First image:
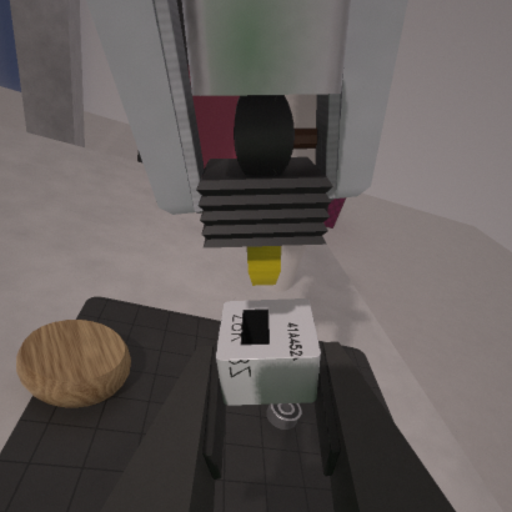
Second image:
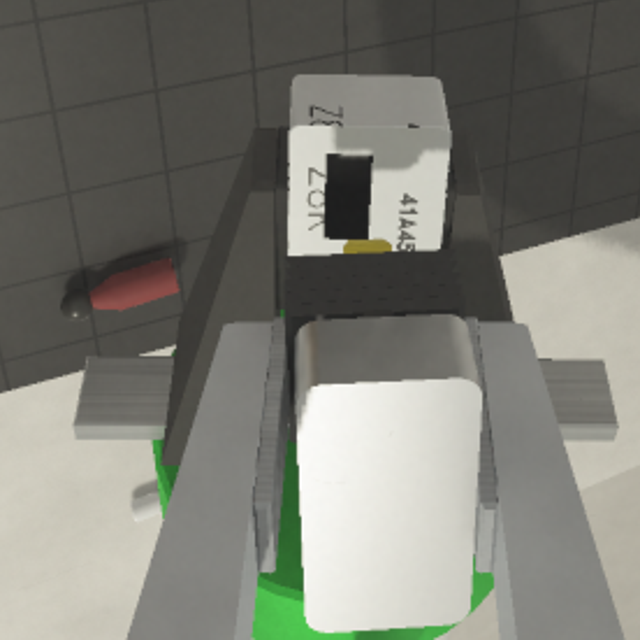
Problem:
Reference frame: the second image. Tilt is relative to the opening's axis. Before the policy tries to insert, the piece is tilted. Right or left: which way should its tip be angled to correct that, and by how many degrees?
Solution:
Right, 2 degrees

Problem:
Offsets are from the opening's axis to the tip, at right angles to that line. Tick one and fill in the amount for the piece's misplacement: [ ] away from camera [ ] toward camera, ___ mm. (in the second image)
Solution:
Away from camera, 2.2 mm

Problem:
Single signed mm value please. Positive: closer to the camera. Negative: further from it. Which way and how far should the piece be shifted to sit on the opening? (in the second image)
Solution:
2.2

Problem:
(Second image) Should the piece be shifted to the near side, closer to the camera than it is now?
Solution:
Yes

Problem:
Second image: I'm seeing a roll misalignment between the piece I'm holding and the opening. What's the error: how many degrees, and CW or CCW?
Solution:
3° CCW

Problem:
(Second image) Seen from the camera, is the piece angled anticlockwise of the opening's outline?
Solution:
Yes

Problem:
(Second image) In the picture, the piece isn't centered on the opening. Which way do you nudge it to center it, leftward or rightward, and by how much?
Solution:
Leftward, 2.3 mm
